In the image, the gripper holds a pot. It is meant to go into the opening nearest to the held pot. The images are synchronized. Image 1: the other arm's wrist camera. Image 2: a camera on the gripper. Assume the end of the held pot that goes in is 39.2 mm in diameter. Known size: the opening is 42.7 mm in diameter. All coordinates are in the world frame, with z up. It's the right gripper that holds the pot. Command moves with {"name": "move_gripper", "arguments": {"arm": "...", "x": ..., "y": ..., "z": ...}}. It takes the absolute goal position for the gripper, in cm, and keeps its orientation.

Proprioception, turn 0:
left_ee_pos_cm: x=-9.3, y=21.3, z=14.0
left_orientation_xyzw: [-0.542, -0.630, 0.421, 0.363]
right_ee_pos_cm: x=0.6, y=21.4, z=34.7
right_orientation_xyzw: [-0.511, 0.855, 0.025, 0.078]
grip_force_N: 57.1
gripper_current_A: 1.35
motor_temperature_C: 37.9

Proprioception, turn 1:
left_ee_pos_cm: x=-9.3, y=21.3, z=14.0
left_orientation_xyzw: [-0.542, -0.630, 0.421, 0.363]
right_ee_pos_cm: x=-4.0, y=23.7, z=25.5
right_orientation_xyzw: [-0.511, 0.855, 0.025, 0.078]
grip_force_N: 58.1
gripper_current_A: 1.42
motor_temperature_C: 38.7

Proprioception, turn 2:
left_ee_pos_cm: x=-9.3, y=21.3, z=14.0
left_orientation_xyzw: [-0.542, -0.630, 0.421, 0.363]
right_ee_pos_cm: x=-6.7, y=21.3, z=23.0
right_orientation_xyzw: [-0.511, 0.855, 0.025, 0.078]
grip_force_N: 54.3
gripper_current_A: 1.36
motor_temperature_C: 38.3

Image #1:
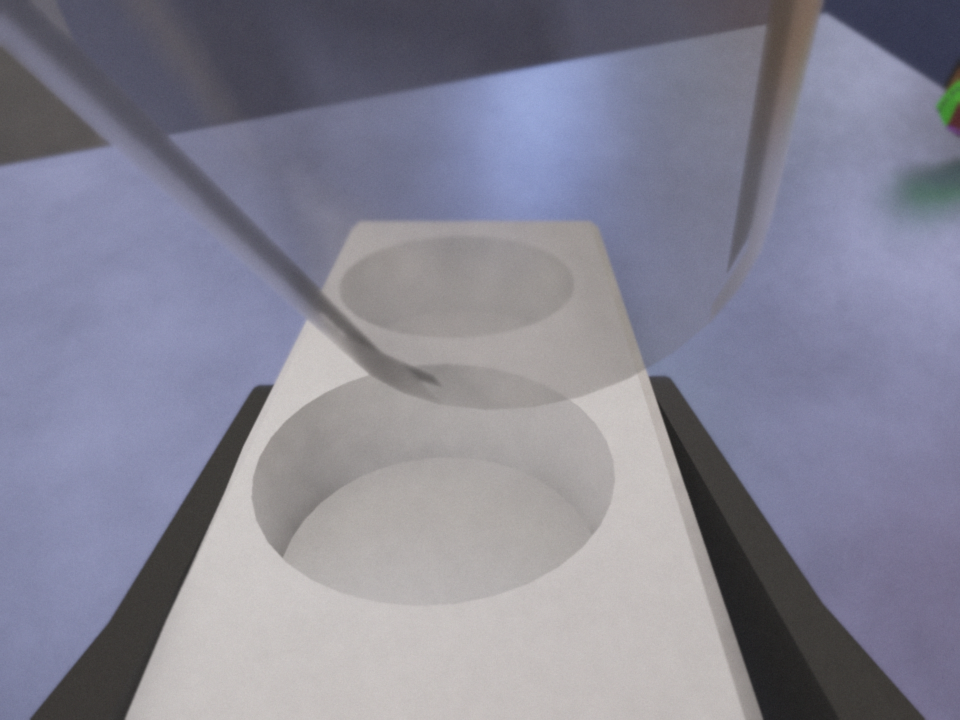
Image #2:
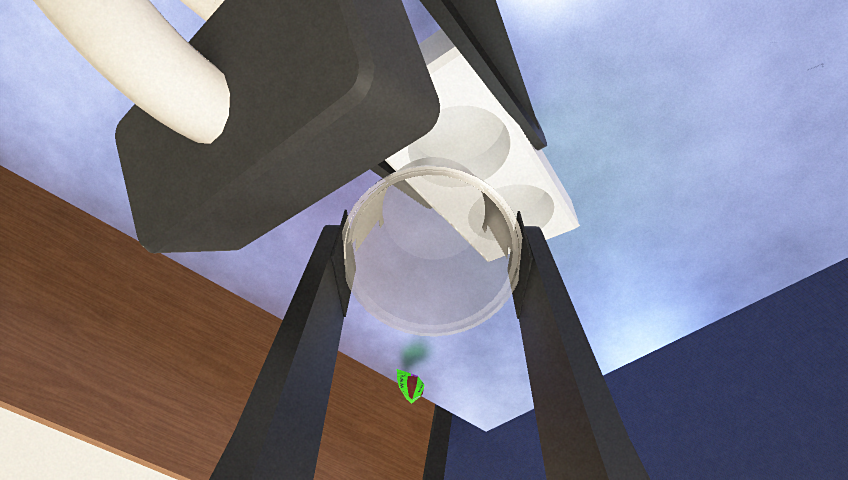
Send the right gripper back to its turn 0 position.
{"name": "move_gripper", "arguments": {"arm": "right", "x": 0.6, "y": 21.4, "z": 34.7}}
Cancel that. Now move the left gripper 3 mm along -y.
{"name": "move_gripper", "arguments": {"arm": "left", "x": -9.3, "y": 21.0, "z": 14.0}}
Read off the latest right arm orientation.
[-0.511, 0.855, 0.025, 0.078]
